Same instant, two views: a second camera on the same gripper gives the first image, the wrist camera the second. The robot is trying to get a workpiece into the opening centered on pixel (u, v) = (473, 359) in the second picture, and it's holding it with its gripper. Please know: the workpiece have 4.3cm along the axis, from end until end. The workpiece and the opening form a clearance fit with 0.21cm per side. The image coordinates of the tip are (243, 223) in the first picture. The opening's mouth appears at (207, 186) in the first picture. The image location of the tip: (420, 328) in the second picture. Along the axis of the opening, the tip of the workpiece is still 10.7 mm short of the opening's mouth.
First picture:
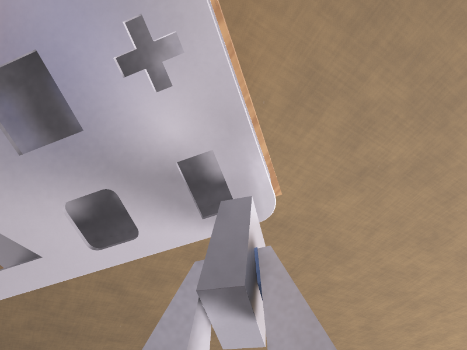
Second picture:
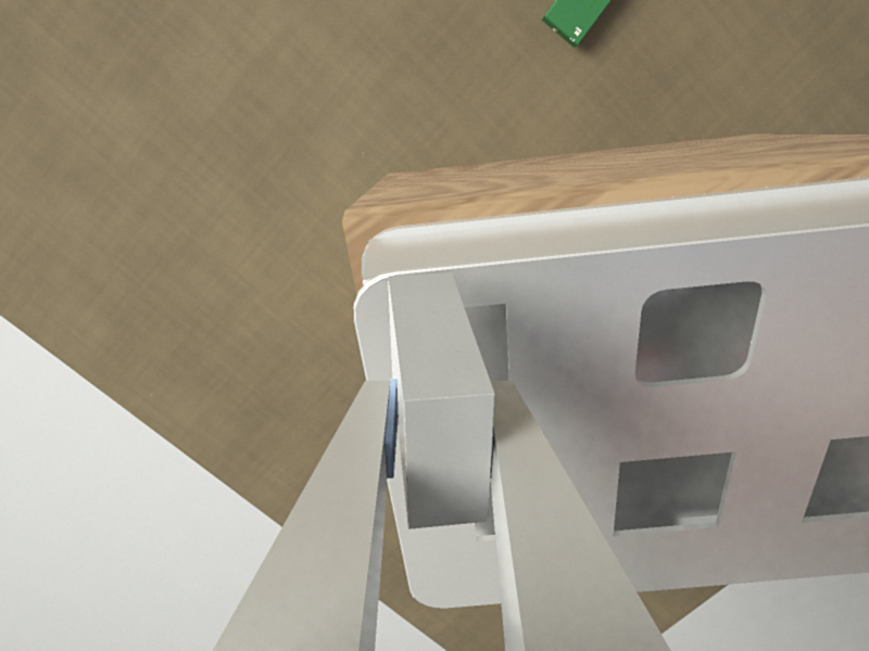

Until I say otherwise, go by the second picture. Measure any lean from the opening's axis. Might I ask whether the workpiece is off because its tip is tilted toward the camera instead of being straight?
No
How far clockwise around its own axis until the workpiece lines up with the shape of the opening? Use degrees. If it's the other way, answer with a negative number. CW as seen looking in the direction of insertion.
-6
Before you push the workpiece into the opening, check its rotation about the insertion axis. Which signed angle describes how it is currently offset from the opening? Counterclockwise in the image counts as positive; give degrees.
-6°
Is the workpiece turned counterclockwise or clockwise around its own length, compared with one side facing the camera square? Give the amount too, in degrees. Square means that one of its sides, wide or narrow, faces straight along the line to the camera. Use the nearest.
9 deg clockwise
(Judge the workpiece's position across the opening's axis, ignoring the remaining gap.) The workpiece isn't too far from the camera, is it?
No, it isn't.
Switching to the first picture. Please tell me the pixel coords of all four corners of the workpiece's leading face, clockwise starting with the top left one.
(220, 201), (252, 195), (265, 244), (236, 248)
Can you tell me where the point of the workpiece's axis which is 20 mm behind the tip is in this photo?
(239, 258)
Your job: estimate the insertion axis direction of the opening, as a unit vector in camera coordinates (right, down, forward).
[0.02, -0.37, 0.93]
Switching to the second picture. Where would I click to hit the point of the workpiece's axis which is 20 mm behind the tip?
(431, 380)
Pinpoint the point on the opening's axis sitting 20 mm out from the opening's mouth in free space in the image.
(481, 412)
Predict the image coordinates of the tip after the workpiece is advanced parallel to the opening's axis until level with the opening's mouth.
(420, 303)
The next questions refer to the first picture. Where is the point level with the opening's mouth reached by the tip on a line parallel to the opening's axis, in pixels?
(243, 211)
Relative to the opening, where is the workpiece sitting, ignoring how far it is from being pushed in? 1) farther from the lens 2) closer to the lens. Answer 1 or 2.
1
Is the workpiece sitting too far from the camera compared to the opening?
Yes
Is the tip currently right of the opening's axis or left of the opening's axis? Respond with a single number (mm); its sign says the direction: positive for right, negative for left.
+18
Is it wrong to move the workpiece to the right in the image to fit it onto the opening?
Yes
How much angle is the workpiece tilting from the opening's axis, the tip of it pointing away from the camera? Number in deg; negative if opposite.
-5
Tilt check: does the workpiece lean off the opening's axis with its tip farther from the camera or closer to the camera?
Closer
